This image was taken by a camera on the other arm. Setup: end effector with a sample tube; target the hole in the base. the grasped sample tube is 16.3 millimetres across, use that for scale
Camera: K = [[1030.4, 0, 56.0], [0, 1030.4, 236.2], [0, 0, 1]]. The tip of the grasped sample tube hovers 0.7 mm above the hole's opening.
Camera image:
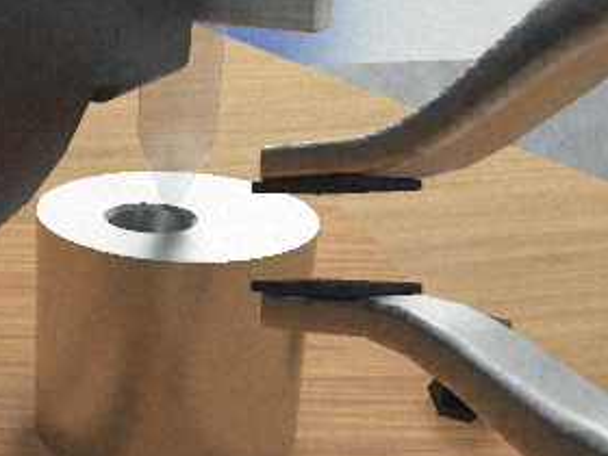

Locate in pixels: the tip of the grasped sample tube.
(171, 201)
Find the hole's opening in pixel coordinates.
(150, 217)
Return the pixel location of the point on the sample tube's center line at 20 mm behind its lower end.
(178, 107)
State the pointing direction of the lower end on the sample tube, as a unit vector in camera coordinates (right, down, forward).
[-0.03, 0.94, 0.34]
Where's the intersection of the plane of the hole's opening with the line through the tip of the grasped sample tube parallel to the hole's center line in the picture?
(171, 204)
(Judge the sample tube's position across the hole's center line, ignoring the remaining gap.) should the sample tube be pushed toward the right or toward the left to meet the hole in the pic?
toward the left
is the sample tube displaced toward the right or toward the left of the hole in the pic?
toward the right
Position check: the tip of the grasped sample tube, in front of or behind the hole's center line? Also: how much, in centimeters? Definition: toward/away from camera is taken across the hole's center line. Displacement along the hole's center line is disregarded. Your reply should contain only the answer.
behind, 0.92 cm
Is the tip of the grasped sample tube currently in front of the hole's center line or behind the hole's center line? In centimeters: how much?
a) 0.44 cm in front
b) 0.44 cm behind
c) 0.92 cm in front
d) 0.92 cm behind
d
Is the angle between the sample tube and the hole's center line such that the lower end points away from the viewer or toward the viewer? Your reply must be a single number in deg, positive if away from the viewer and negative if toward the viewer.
0
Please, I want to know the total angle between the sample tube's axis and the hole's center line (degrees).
1°
